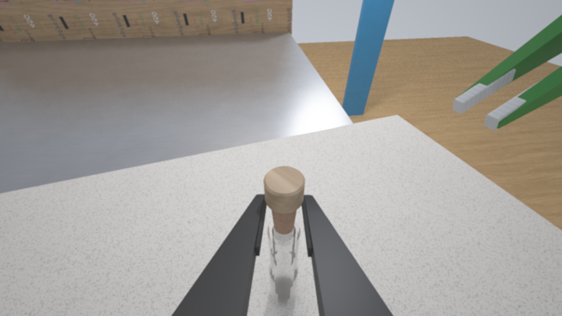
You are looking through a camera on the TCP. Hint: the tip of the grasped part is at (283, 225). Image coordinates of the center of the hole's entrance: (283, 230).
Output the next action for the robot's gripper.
It's lined up and straight, so guide it straight in.
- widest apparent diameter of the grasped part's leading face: 20 px
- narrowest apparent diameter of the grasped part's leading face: 18 px
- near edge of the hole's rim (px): (283, 241)
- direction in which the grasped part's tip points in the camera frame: [0.00, 0.75, 0.66]
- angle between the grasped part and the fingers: 69 degrees
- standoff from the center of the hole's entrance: 5.3 mm
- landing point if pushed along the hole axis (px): (283, 230)
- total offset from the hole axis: 0.1 mm
